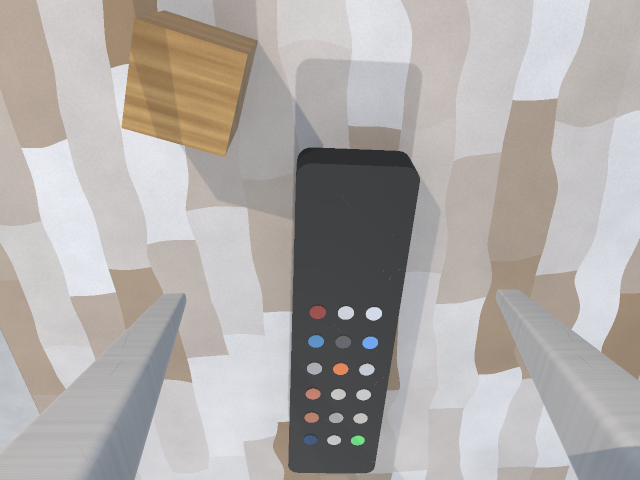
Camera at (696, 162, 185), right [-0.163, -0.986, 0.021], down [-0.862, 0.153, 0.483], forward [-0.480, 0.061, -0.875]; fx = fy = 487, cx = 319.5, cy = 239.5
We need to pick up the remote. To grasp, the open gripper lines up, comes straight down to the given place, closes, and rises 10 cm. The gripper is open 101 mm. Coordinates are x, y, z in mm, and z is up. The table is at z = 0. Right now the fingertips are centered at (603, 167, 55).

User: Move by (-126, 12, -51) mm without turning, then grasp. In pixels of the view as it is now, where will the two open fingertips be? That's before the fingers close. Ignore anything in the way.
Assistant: (253, 433) and (439, 430)

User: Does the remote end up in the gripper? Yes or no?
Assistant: Yes

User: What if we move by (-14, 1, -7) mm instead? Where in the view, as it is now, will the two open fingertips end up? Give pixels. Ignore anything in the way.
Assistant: (199, 318) and (486, 314)

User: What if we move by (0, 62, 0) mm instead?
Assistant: (3, 325) and (308, 321)
